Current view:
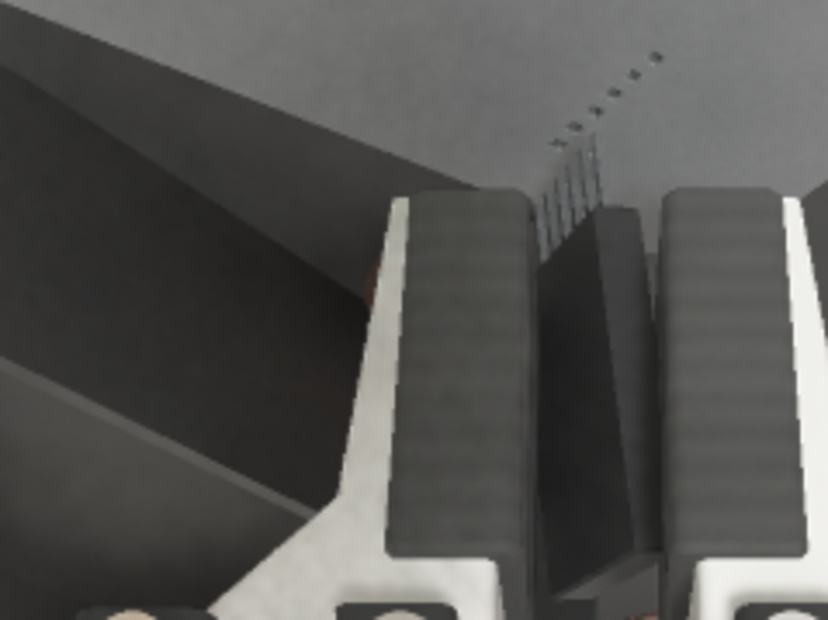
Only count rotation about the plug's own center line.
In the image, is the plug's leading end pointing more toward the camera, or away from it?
away

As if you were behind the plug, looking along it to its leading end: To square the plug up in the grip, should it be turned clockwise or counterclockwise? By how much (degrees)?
counterclockwise, 22°

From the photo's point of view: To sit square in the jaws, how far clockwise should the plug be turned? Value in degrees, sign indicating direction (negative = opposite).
-22
